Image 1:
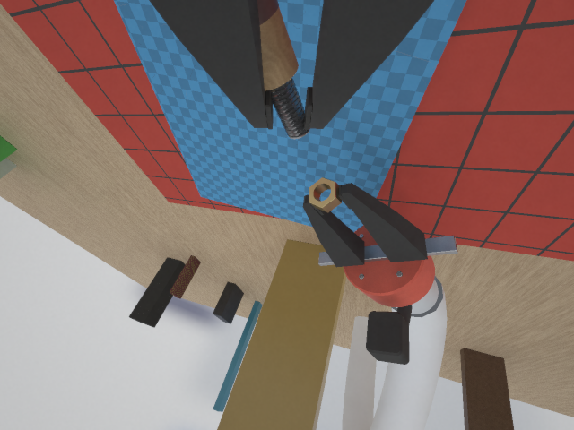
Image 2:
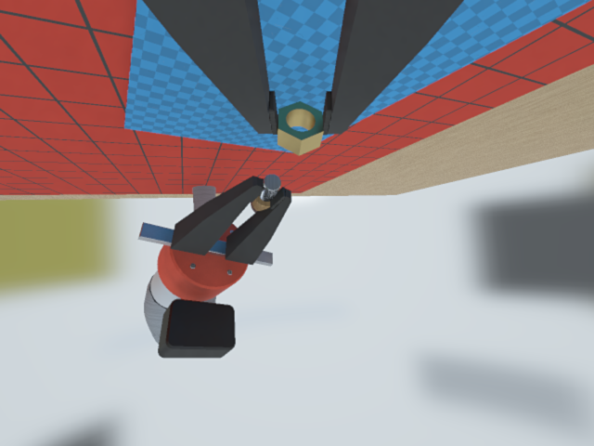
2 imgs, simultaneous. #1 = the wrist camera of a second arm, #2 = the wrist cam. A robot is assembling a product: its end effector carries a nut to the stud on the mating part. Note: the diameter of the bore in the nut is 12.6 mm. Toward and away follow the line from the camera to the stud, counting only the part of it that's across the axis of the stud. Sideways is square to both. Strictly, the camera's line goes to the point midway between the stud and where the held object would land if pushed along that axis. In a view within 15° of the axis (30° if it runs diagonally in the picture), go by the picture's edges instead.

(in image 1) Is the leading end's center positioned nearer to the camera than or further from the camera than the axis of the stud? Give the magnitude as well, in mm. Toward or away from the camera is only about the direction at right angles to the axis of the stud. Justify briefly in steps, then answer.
Image 1: leading end at (321, 192), stud at (299, 131)
Image 2: leading end at (298, 136), stud at (272, 182)
Let g be the gap along the axis, d the offset away from image 1's camera, and s the offset to the right in image 1
s ≈ -1.7 mm
In image 1 it looks 41.2 mm out along the axis: 0.81 g - 0.58 d = 41.2
In image 2 it looks 24.1 mm out along the axis: 0.36 g + 0.93 d + 0.01 s = 24.1
Solving: g = 54.4 mm, d = 4.9 mm
Final answer: 4.9 mm further
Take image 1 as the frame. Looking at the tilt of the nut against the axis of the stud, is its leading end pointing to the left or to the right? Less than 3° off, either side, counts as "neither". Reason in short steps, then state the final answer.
Leading end at (321, 192)
10 mm back along its center line: (327, 197)
If it were straight, that would be at (325, 200)
The difference has a component of 3.2 px to the right
At about 1.48 px/mm, that's 3.2 / 1.48 = 2.2 mm
Its back end leans asin(2.2 / 10) = 13° that way, so its leading end points to the left
Final answer: Left
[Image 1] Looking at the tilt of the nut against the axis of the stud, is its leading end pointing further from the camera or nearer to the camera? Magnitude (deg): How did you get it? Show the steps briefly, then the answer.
Leading end at (321, 192)
10 mm back along its center line: (327, 197)
If it were straight, that would be at (325, 200)
The difference has a component of 1.7 px further from the camera
At about 1.14 px/mm, that's 1.7 / 1.14 = 1.5 mm
Its back end leans asin(1.5 / 10) = 9° that way, so its leading end points nearer to the camera
Final answer: 9° nearer
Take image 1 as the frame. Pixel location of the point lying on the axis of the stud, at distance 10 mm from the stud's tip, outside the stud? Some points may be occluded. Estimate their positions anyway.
(305, 146)
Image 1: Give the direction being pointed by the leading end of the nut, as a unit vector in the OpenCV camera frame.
[-0.52, -0.31, -0.80]
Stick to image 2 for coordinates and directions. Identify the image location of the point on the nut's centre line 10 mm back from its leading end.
(300, 120)
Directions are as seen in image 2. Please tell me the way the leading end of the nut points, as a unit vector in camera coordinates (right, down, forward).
[-0.10, 0.40, 0.91]
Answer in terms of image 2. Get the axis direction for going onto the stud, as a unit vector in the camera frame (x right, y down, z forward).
[-0.24, 0.18, 0.95]
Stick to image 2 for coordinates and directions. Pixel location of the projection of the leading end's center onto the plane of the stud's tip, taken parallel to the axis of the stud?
(277, 177)
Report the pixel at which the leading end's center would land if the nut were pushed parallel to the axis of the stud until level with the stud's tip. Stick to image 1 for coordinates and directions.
(293, 127)
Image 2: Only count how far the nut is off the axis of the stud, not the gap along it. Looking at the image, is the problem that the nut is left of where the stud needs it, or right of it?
It's right of it.
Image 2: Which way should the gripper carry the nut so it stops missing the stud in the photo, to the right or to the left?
It should carry it to the left.
